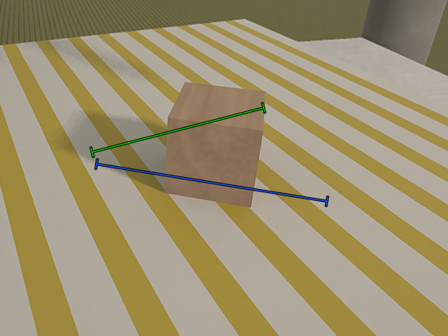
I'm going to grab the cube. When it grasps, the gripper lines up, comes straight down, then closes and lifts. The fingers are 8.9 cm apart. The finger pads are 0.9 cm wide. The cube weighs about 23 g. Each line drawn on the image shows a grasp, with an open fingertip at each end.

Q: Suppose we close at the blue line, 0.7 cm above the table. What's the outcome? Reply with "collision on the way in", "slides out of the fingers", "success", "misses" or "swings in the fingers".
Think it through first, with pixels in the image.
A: Open fingertips: [96, 164] and [326, 201]
Way in: clear.
The fingers overlap it by 2.7 cm from their tips.
Width at the pads: 3.3 cm
Once gripped, the pads press on it head-on.
Weight: about 23 g
Center of mass: [216, 141], 1.6 cm horizontally from the middle of where it's gripped
The pads can hold that.
Answer: success
